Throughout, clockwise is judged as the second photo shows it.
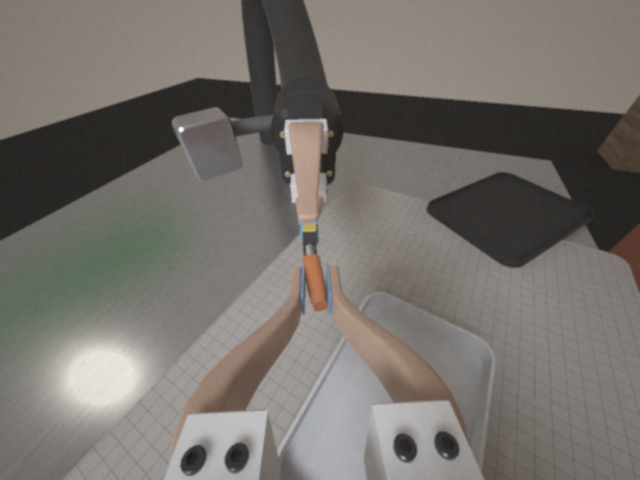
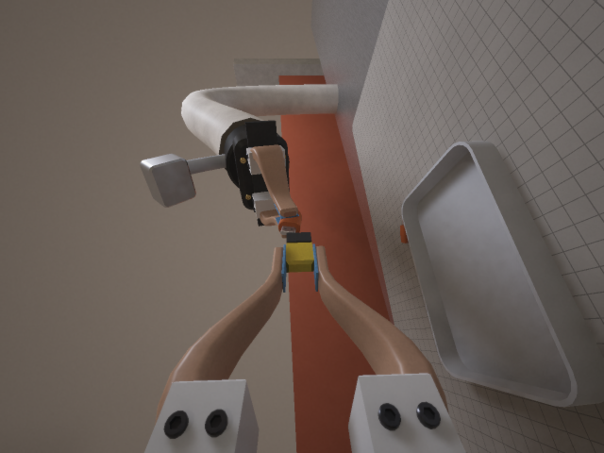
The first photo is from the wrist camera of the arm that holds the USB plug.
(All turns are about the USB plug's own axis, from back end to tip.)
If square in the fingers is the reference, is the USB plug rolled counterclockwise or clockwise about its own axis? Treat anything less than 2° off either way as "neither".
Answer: Clockwise
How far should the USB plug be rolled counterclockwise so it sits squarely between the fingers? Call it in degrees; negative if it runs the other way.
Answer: 6
